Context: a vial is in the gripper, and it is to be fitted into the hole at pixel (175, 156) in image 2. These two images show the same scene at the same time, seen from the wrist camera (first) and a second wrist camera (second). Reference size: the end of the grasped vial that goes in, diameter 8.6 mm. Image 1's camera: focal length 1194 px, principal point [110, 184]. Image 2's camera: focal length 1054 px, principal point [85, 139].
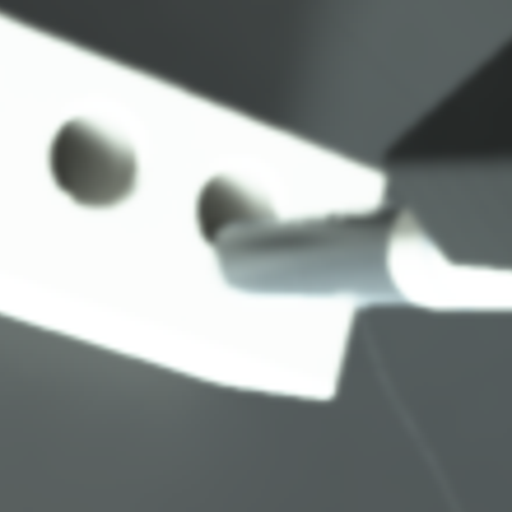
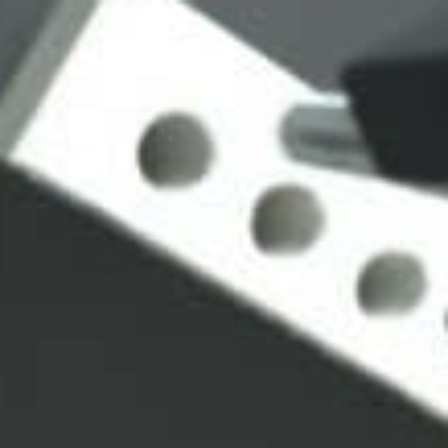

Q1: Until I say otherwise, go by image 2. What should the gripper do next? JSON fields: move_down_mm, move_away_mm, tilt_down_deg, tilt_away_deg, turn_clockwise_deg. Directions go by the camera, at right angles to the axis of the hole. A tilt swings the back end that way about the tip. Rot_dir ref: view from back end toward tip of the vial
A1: {"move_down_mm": 6.2, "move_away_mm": -9.1, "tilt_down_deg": 0, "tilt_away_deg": 3, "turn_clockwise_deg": 0}
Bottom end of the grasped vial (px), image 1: [240, 262]
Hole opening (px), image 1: [240, 210]
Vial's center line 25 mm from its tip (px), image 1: [396, 252]
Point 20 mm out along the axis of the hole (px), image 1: [333, 198]
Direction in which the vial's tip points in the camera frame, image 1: [-0.43, 0.09, 0.90]
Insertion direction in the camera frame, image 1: [-0.38, 0.08, 0.92]
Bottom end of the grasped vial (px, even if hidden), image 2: [300, 130]
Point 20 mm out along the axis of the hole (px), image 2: [235, 171]
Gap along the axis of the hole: 16 mm
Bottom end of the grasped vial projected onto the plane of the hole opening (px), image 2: [246, 122]
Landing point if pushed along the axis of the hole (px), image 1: [173, 265]
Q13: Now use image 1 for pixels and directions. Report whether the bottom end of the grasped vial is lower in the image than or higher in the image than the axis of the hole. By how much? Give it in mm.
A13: Lower, 6 mm
